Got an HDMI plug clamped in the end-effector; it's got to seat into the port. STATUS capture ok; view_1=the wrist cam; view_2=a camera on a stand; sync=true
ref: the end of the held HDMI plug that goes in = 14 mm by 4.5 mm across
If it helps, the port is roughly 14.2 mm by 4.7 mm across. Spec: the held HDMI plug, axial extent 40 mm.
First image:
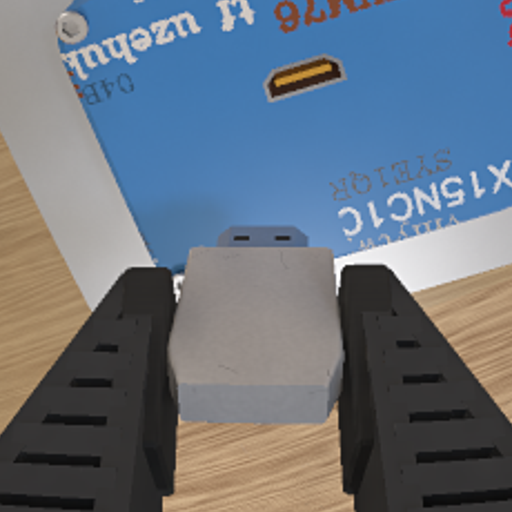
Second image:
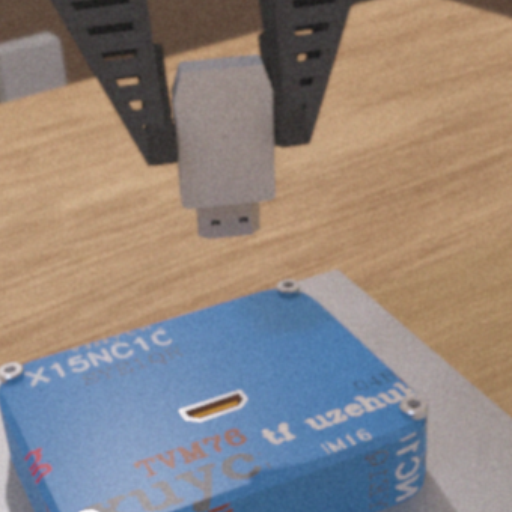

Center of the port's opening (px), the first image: [303, 76]
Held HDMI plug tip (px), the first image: [263, 238]
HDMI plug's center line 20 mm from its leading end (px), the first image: [258, 307]
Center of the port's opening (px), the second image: [215, 407]
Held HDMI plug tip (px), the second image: [229, 232]
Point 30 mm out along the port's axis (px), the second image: [204, 297]
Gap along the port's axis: 38.4 mm
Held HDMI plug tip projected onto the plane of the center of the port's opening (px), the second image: [240, 371]
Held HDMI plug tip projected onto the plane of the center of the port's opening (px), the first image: [263, 137]
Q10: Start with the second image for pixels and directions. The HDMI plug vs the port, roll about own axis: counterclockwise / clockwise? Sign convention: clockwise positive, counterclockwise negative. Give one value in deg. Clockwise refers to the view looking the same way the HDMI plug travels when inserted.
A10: 18
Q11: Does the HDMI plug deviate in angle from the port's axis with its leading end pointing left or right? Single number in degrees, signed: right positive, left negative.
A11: -1
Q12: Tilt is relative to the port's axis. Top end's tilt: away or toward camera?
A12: toward
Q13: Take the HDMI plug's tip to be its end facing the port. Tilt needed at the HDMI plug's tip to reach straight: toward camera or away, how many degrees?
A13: Toward, 4°
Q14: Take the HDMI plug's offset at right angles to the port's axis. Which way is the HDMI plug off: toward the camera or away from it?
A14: Away from the camera, 13.4 mm.
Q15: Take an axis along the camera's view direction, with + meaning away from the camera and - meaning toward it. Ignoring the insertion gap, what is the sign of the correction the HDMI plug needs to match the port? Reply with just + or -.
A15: -
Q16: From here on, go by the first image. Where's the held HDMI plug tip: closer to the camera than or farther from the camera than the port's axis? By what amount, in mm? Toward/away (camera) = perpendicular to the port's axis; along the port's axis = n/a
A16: 12.4 mm farther
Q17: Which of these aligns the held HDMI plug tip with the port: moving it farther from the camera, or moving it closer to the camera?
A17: Closer
